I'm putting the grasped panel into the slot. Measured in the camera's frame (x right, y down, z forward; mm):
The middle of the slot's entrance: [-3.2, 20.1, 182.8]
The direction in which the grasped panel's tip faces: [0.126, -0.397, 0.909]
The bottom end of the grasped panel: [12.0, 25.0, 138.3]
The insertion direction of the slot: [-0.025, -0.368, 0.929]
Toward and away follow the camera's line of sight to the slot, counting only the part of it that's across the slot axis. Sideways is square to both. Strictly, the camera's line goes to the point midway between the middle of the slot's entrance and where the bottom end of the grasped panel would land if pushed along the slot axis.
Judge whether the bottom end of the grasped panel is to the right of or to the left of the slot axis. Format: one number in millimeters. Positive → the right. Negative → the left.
15

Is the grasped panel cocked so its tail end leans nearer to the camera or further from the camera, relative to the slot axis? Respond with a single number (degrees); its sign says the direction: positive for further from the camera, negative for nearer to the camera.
1

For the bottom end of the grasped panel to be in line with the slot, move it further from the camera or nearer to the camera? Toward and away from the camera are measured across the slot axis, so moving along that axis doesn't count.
further

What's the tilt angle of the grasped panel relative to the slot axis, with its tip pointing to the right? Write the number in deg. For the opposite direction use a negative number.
9
